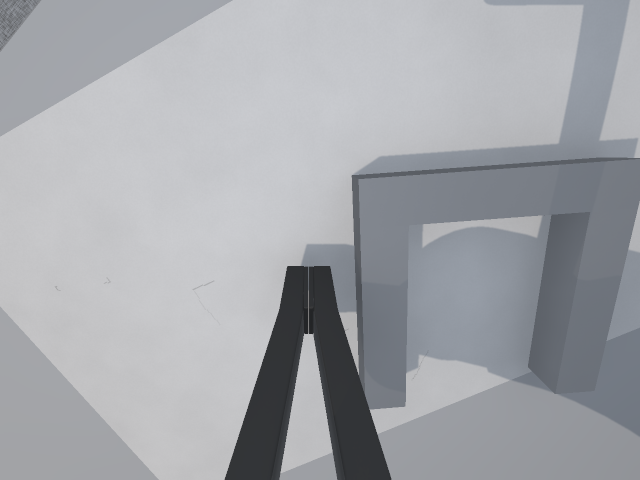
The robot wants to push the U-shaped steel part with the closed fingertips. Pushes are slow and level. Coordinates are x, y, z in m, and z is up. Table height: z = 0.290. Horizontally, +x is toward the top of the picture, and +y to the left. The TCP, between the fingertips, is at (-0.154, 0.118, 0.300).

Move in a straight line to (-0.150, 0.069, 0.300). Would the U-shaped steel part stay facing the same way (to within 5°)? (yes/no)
yes
